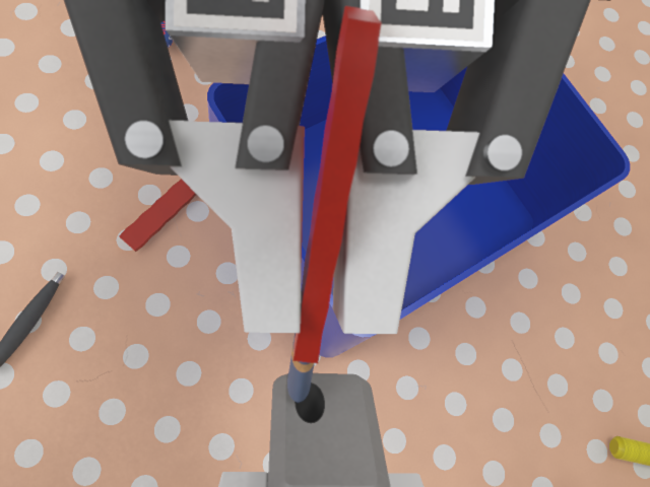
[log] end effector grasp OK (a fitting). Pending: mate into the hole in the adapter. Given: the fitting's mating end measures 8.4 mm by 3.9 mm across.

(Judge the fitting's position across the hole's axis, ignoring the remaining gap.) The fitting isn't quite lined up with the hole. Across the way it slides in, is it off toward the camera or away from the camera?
away
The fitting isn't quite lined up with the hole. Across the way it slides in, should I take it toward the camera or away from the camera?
toward
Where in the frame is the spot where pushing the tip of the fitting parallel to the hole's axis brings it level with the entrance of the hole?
(297, 393)
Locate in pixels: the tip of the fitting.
(298, 384)
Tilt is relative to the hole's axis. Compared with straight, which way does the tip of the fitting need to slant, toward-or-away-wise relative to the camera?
Toward the camera
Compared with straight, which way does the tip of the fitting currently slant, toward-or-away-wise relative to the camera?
Away from the camera
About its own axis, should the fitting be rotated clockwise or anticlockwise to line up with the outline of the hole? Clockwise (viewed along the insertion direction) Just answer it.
anticlockwise
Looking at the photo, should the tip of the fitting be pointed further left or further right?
It should be pointed further right.
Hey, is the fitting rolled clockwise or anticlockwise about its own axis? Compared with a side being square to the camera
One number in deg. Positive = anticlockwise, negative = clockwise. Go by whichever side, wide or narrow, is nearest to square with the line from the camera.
5
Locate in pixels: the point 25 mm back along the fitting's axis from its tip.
(319, 259)
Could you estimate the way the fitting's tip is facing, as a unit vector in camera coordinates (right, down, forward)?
[-0.15, 0.85, 0.50]
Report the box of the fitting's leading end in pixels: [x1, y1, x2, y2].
[287, 367, 309, 402]
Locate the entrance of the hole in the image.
(309, 401)
